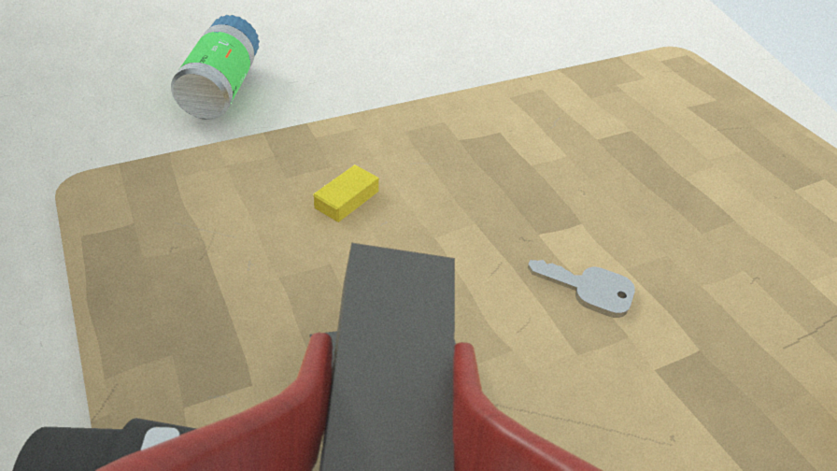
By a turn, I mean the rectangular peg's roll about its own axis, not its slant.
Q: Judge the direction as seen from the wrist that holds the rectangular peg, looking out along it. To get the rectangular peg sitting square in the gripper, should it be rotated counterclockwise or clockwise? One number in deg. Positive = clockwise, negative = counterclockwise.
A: -7
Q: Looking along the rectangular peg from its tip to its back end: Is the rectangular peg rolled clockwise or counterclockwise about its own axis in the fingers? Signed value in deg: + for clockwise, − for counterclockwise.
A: -7
